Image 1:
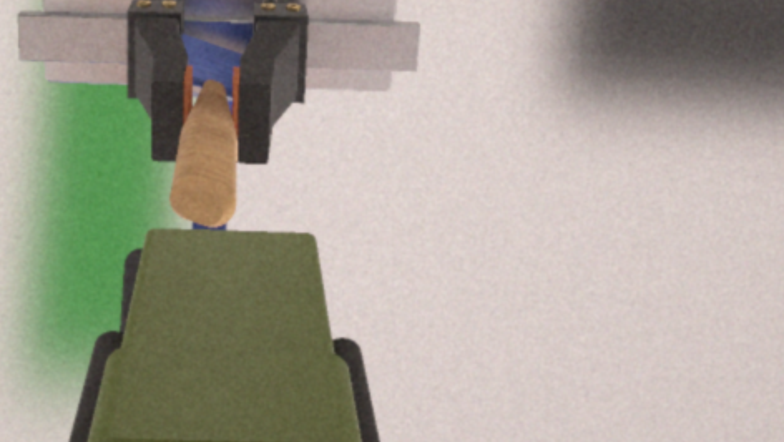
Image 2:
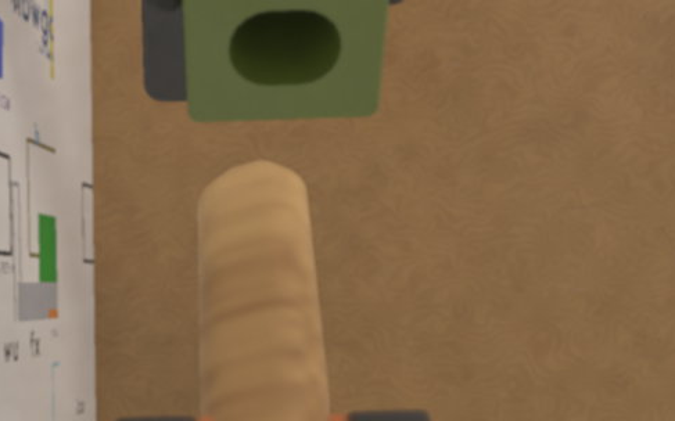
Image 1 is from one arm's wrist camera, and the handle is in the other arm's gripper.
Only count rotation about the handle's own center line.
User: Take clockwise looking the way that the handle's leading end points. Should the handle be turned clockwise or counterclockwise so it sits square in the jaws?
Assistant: clockwise
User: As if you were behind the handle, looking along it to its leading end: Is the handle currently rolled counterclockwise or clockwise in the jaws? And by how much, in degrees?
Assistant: counterclockwise, 18°
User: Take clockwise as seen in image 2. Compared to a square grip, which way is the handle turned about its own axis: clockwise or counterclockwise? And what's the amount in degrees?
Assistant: counterclockwise, 18°
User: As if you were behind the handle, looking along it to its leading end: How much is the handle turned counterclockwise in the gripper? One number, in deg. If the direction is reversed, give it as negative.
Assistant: 18
